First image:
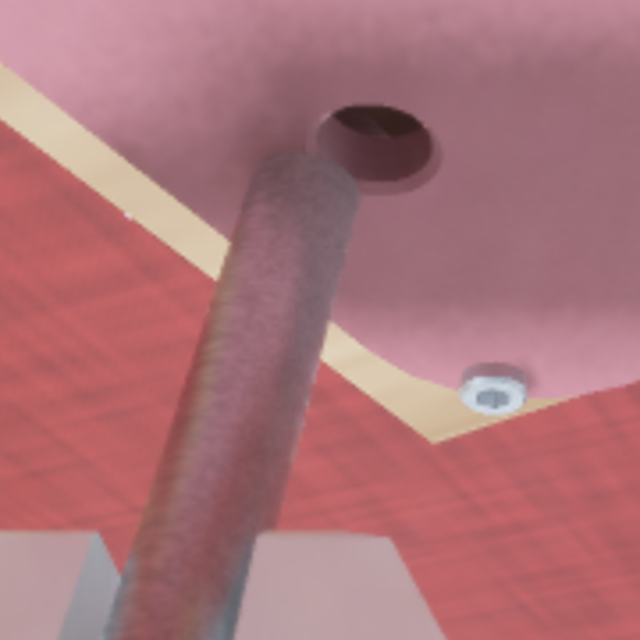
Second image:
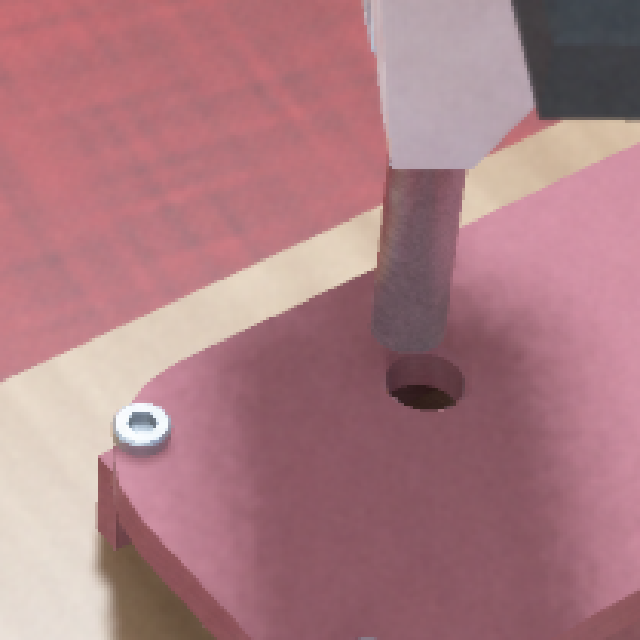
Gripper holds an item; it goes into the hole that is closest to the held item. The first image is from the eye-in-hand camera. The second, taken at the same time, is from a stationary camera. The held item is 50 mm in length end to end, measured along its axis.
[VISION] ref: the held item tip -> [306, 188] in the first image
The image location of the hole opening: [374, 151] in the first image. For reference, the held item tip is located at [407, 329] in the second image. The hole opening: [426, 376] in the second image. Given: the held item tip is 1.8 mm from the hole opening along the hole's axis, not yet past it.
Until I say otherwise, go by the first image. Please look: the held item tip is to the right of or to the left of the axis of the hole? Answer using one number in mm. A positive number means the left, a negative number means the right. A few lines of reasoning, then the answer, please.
Leading end at [306, 188], hole at [374, 151]
Gap along the axis ≈ 1.8 mm
Pushed straight in, it lands at [309, 166]
Its miss has a component of 62.2 px to the left
Scale that way ≈ 16.71 px/mm
Offset = 62.2 / 16.71 = 3.7 mm
So: 3.7

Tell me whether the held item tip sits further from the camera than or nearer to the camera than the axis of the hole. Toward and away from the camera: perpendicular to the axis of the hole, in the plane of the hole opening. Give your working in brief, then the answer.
The first image: leading end at [306, 188], hole at [374, 151]
The second image: leading end at [407, 329], hole at [426, 376]
Let g be the gap along the axis, d the offset away from the first image's camera, and s the offset to the right in the first image
s ≈ -3.7 mm
In the first image it looks 2.7 mm out along the axis: 0.75 g + 0.66 d + 0.02 s = 2.7
In the second image it looks -2.2 mm across the axis (right is positive): -1.0 d + 0.02 s = -2.2
Solving: g = 1.8 mm, d = 2.1 mm
So: Further

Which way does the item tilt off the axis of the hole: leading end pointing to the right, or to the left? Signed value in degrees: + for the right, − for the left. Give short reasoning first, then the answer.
Leading end at [306, 188]
20 mm back along its center line: [222, 479]
If it were straight, that would be at [261, 482]
The difference has a component of 39.4 px to the left
At about 19.74 px/mm, that's 39.4 / 19.74 = 2.0 mm
Its tail end leans asin(2.0 / 20) = 6° that way, so its leading end points to the right
So: 6

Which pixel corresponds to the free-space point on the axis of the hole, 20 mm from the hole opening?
[340, 439]

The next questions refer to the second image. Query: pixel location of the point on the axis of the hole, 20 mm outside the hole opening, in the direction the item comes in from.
[452, 200]

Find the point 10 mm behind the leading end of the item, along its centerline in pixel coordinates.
[418, 234]

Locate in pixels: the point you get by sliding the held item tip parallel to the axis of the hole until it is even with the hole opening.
[405, 344]

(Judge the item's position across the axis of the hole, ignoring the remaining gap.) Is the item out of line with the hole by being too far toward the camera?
No

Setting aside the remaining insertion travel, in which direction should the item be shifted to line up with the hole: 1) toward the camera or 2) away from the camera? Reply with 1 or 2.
1
